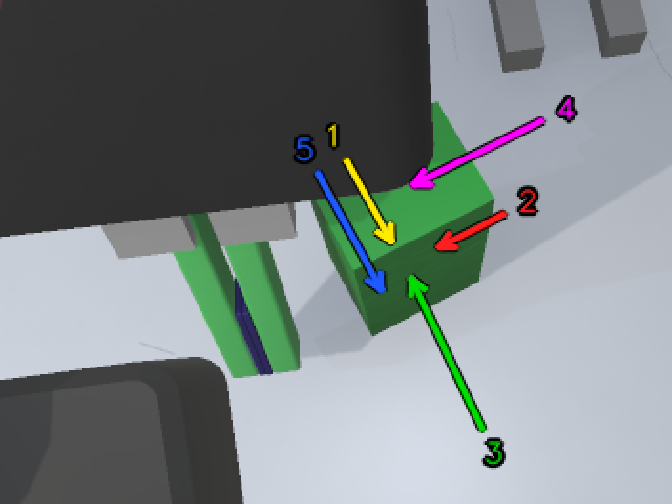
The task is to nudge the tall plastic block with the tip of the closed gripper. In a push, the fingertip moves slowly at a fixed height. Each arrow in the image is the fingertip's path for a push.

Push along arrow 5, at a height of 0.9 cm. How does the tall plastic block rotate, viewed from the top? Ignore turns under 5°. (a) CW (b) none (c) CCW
c
